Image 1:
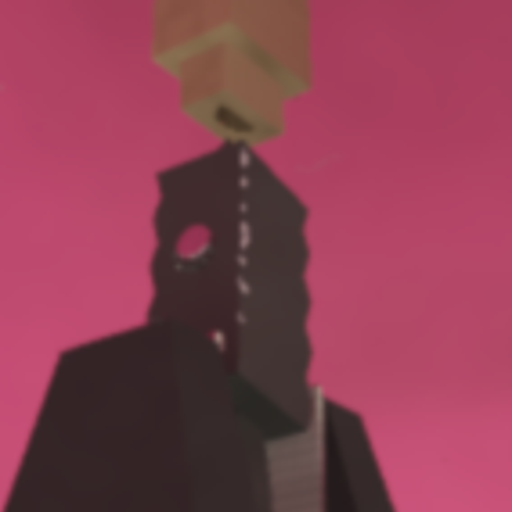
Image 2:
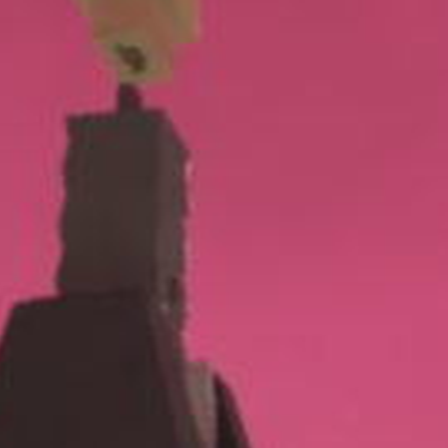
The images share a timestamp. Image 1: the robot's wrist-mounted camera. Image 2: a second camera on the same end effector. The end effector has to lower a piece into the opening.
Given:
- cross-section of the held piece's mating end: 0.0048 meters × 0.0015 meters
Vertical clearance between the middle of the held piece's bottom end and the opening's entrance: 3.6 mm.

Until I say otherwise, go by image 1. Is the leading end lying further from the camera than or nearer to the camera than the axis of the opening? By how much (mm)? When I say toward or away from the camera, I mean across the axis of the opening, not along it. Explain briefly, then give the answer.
Image 1: leading end at (234, 153), opening at (232, 121)
Image 2: leading end at (131, 91), opening at (134, 59)
Let g be the gap along the axis, d the offset away from image 1's camera, and s the offset to the right in image 1
s ≈ 0.2 mm
In image 1 it looks 2.9 mm out along the axis: 0.82 g + 0.57 d = 2.9
In image 2 it looks 3.0 mm out along the axis: 0.83 g - 0.53 d - 0.16 s = 3.0
Solving: g = 3.6 mm, d = -0.1 mm
Answer: 0.1 mm nearer

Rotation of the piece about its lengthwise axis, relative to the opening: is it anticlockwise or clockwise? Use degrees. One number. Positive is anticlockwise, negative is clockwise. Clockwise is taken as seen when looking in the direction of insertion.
-5

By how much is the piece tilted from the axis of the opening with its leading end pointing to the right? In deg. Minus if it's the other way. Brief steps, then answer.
Leading end at (234, 153)
20 mm back along its center line: (230, 335)
If it were straight, that would be at (233, 349)
The difference has a component of 3.2 px to the left
At about 11.96 px/mm, that's 3.2 / 11.96 = 0.3 mm
Its tail end leans asin(0.3 / 20) = 1° that way, so its leading end points to the right
Answer: 1

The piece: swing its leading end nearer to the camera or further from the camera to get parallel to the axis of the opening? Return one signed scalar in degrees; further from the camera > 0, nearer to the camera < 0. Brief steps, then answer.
If it were straight, the piece would be seen about 57° from end-on
It's seen about 50° from end-on
Its tail end leans 57 - 50 = 7° nearer to the camera, so its leading end points further from the camera
Answer: -7
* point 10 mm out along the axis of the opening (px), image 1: (232, 212)
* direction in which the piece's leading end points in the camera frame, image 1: [0.05, -0.78, 0.62]
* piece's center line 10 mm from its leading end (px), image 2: (127, 190)
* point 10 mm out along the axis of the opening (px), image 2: (132, 150)
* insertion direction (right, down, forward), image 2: [0.03, -0.88, 0.47]
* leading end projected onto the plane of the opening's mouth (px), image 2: (132, 59)
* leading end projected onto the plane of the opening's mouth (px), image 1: (234, 121)

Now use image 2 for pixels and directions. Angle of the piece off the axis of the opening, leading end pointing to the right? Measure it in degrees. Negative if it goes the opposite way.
1
